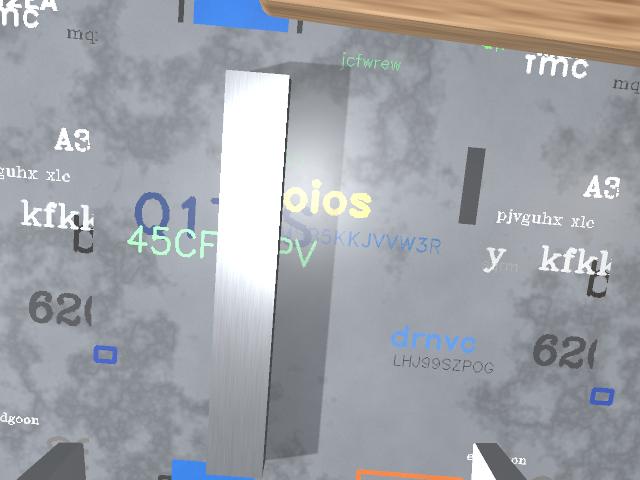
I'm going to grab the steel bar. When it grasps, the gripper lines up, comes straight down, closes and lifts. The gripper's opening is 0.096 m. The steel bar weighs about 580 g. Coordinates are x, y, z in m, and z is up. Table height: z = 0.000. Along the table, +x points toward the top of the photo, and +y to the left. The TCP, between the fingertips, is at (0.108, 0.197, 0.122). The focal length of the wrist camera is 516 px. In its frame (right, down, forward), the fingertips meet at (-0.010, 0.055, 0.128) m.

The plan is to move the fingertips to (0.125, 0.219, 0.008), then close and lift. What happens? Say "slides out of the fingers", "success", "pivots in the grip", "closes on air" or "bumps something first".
success

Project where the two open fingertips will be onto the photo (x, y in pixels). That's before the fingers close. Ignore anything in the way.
(146, 283) and (354, 283)

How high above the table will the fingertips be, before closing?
0.008 m

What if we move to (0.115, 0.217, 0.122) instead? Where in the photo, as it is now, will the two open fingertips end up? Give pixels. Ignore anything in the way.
(0, 435) and (391, 435)
